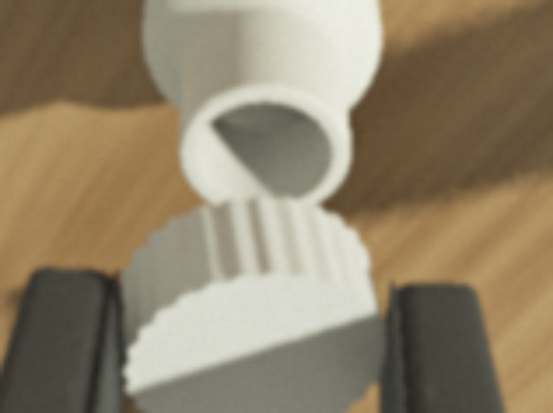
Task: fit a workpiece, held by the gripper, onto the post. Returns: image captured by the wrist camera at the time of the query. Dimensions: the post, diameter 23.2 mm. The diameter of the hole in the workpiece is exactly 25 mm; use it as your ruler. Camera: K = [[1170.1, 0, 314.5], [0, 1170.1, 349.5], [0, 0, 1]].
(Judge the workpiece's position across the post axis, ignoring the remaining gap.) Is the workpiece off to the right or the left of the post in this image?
The left
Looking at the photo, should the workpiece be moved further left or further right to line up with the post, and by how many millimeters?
Further right, 2.6 mm
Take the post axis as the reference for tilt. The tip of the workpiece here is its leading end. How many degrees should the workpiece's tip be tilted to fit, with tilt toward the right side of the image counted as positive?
7.2°
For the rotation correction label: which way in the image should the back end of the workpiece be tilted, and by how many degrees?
Left, 7.2°
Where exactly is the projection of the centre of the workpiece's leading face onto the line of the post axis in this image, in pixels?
(267, 303)
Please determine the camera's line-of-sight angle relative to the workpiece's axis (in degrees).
47.2°
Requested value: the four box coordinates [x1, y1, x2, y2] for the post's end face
[182, 90, 345, 216]
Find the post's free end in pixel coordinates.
(264, 156)
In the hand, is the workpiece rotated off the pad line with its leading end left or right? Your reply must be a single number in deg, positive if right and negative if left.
-9.1
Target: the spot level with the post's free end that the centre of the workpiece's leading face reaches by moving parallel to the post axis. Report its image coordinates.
(245, 143)
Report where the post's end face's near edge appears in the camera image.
(264, 90)
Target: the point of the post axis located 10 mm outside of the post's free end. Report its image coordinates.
(265, 206)
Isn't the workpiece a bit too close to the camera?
Yes
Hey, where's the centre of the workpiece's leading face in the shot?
(245, 290)
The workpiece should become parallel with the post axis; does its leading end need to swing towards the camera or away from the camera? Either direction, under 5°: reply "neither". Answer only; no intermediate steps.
neither
